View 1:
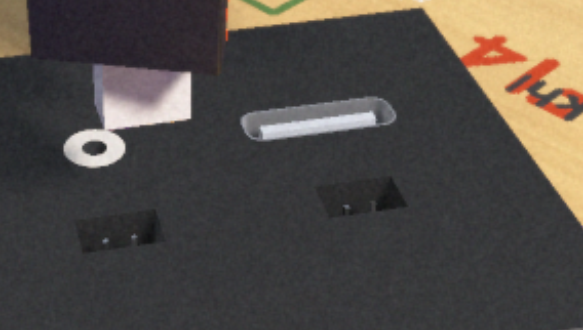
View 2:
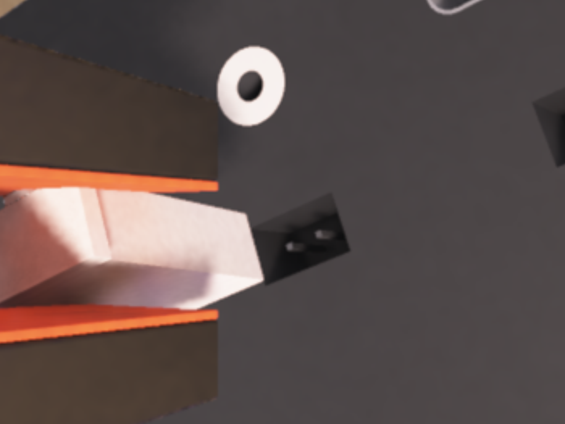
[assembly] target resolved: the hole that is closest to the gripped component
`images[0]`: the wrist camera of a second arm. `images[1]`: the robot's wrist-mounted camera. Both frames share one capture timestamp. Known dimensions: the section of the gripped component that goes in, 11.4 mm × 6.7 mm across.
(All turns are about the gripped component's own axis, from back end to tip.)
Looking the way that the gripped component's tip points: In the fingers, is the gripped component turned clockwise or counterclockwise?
Counterclockwise
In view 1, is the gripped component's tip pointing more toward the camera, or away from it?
Away
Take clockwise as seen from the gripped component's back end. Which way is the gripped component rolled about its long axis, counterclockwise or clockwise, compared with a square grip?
Counterclockwise
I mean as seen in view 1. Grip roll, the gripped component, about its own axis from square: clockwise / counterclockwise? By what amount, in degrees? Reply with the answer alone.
22° counterclockwise
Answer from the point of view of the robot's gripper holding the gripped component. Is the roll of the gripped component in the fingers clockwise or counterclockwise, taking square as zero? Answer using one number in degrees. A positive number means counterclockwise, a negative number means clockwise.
22
